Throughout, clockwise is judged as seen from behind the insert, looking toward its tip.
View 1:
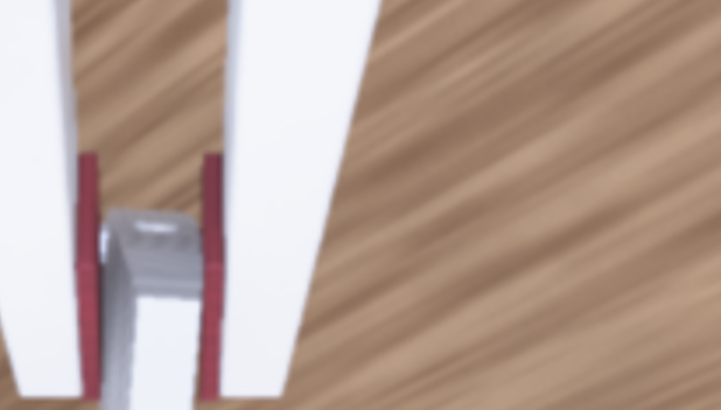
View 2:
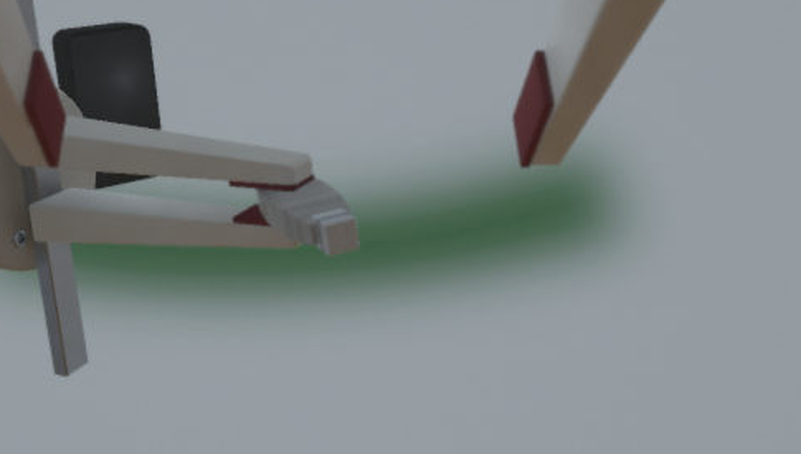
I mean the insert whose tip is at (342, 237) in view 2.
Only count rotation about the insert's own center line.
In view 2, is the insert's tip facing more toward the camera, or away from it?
Toward
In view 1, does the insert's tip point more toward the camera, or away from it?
Away
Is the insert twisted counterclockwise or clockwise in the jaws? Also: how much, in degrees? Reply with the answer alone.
5° clockwise
